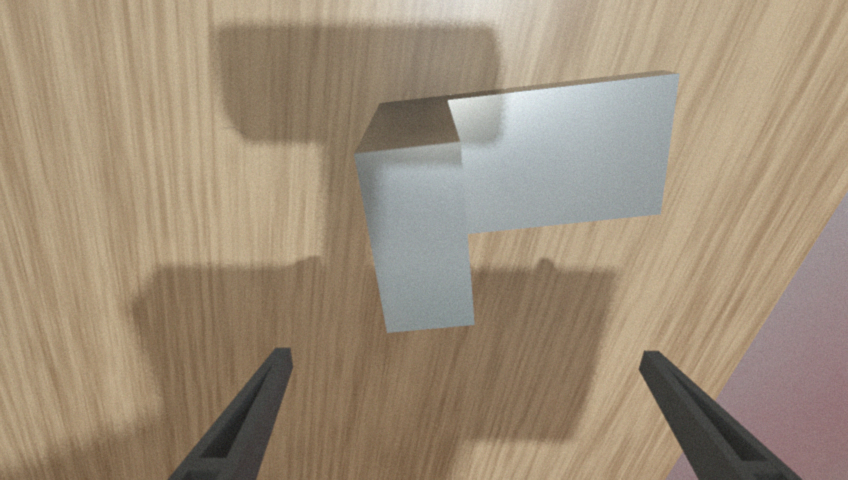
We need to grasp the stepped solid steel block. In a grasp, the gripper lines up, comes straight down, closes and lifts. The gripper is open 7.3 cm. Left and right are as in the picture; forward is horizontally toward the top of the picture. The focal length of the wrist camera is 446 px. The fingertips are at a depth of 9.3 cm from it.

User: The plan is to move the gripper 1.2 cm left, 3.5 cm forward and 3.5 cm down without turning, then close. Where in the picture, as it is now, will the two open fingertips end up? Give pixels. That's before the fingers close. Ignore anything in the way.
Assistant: (261, 149) and (560, 153)

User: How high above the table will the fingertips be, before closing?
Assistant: 3.2 cm

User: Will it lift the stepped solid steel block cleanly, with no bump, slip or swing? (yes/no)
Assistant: yes
